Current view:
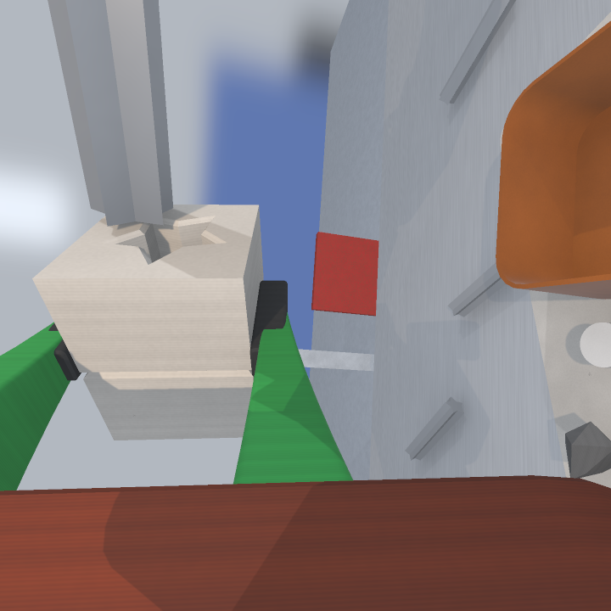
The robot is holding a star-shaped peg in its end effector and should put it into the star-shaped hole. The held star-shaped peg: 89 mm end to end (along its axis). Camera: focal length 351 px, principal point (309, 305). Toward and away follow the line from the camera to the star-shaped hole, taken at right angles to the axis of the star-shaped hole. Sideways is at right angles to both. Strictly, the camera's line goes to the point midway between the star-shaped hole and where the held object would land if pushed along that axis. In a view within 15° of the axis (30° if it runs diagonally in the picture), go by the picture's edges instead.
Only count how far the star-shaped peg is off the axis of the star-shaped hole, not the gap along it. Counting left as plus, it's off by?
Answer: 5.9 mm
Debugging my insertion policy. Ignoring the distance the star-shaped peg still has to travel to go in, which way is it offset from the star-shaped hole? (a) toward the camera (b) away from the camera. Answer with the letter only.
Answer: b
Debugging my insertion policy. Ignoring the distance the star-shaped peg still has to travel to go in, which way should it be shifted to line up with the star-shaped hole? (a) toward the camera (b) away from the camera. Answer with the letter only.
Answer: a
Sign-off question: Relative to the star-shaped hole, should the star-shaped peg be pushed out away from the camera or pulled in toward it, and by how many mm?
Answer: In toward the camera, 12.5 mm
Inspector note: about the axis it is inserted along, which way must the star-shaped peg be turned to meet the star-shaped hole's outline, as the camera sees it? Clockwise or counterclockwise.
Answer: counterclockwise
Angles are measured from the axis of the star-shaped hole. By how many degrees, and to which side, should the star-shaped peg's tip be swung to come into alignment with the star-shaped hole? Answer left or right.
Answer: 7 degrees, right
